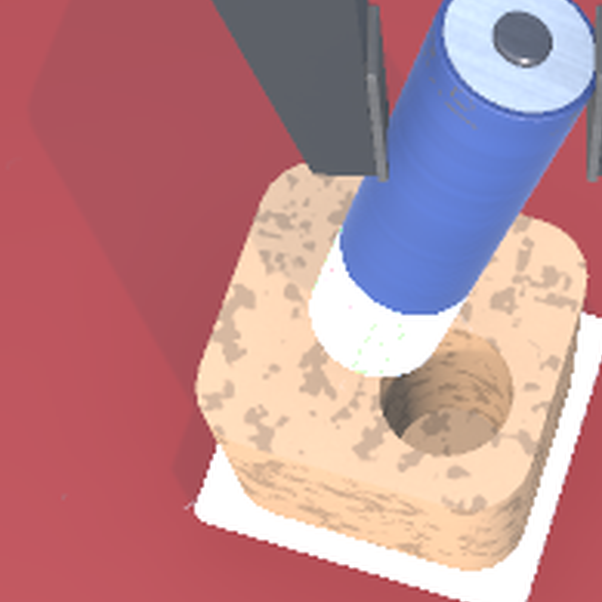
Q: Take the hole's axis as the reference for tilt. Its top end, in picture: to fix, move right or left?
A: left
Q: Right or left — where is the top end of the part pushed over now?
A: It is pushed over to the right.
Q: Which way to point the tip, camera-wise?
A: Away from the camera.
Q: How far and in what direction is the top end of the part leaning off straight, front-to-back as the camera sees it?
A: 4° away from the camera
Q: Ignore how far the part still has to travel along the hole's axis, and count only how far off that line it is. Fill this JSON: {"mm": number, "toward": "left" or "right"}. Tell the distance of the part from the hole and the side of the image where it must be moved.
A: {"mm": 8.3, "toward": "right"}
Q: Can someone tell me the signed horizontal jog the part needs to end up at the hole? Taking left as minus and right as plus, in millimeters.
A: +8.3 mm
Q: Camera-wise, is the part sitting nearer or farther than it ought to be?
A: farther
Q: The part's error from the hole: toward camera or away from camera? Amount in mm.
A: Away from camera, 8.7 mm.
